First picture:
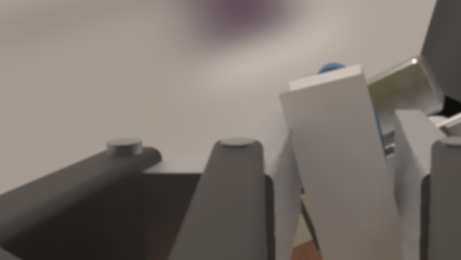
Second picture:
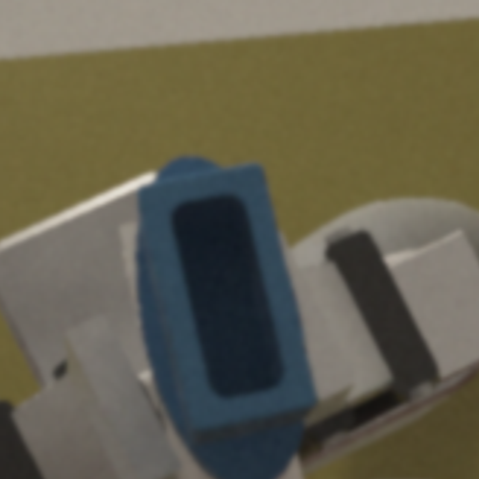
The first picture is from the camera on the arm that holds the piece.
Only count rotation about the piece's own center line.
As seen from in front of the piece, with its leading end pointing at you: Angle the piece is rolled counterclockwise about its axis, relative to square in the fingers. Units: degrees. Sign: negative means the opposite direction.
-14

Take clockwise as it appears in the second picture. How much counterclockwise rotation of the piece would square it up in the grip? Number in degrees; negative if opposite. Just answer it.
+14
